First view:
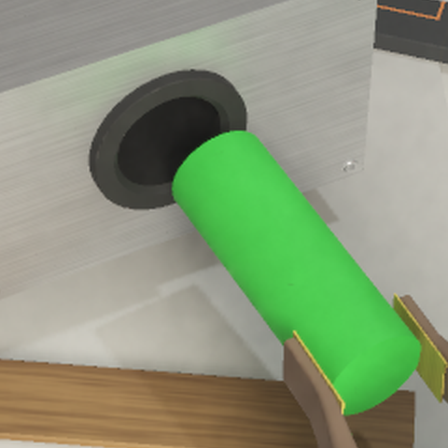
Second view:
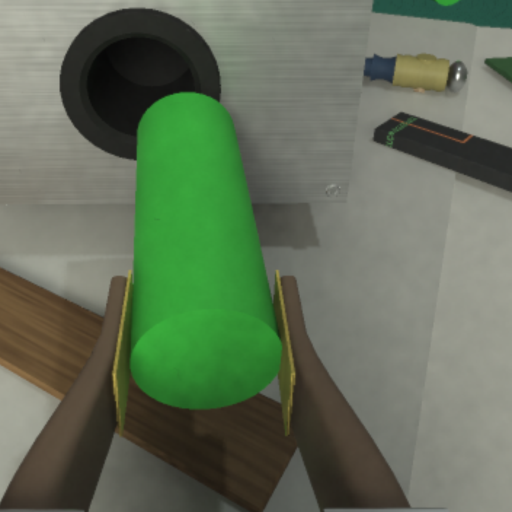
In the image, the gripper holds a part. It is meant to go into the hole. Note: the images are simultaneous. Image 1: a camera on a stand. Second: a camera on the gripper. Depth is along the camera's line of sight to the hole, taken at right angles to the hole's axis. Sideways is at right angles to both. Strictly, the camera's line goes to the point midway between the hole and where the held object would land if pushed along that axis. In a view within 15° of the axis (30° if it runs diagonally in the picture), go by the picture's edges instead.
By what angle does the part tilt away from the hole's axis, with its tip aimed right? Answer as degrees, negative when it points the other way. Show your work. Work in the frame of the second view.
Tip at [186, 135]
50 mm back along its center line: [196, 239]
If it were straight, that would be at [181, 229]
The difference has a component of 15.7 px right
At about 3.94 px/mm, that's 15.7 / 3.94 = 4.0 mm
Its rear end leans asin(4.0 / 50) = 5° that way, so its tip points left
Answer: -5
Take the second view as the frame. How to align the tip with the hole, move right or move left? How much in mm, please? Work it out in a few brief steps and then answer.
Tip at [186, 135], hole at [140, 91]
Gap along the axis ≈ 1.7 mm
Pushed straight in, it lands at [186, 133]
Its miss has a component of 51.0 px right
Scale that way ≈ 3.15 px/mm
Offset = 51.0 / 3.15 = 16.2 mm
Answer: 16.2 mm left
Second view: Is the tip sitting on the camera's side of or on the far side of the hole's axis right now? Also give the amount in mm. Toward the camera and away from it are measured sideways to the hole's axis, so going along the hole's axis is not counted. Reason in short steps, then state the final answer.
The second view: tip at [186, 135], hole at [140, 91]
The first view: tip at [217, 170], hole at [172, 146]
Let g be the gap along the axis, d the offset away from the second view's camera, and s the offset to the right in the second view
s ≈ 16.2 mm
In the second view it looks 10.6 mm out along the axis: 0.42 g + 0.9 d - 0.09 s = 10.6
In the first view it looks 13.7 mm out along the axis: 0.76 g + 0.55 d + 0.34 s = 13.7
Solving: g = 1.6 mm, d = 12.6 mm
Answer: 12.6 mm to the far side
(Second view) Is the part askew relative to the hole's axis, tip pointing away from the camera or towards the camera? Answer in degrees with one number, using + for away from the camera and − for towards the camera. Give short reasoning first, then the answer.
Tip at [186, 135]
50 mm back along its center line: [196, 239]
If it were straight, that would be at [181, 229]
The difference has a component of 9.3 px away from the camera
At about 3.2 px/mm, that's 9.3 / 3.2 = 2.9 mm
Its rear end leans asin(2.9 / 50) = 3° that way, so its tip points towards the camera
Answer: -3
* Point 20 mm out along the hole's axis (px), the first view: [202, 189]
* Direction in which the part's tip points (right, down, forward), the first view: [-0.51, -0.66, 0.56]
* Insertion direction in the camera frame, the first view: [-0.45, -0.63, 0.63]
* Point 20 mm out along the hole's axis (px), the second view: [134, 120]
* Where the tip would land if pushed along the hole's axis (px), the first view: [214, 166]
